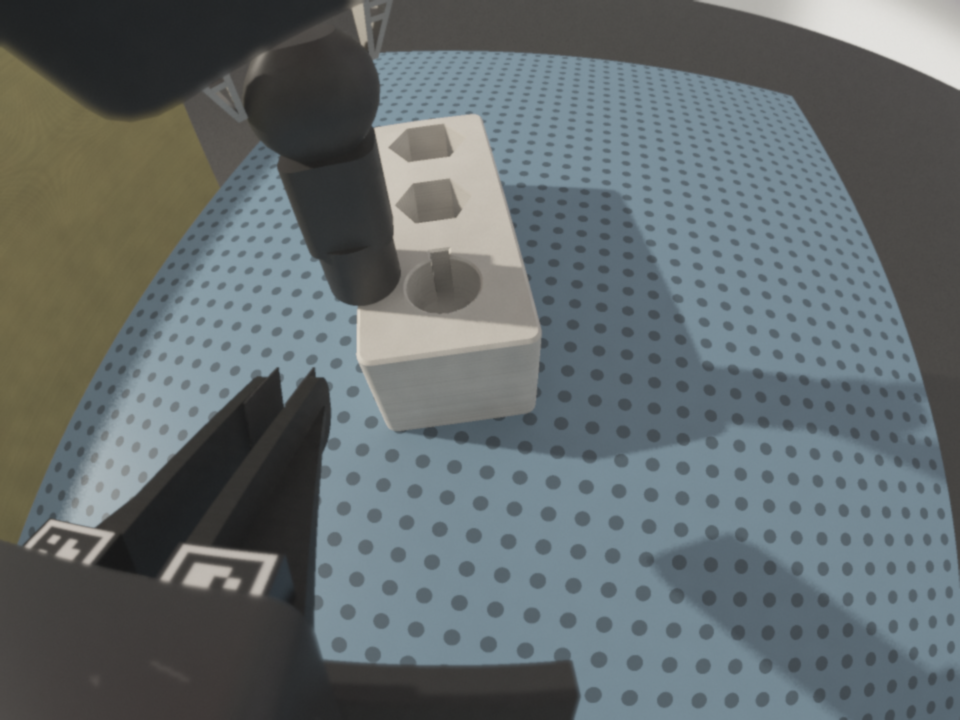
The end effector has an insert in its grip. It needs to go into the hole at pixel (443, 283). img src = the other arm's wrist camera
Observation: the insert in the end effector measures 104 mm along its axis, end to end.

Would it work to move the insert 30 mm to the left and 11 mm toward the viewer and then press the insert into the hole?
Not yet. That move goes the wrong way. Shift the insert 30 mm to the right and 11 mm toward the viewer. Then push it straight in.
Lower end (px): (365, 279)
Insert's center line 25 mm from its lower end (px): (351, 234)
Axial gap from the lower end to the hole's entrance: 1 mm
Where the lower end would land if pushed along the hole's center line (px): (366, 282)
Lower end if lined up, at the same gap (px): (442, 280)
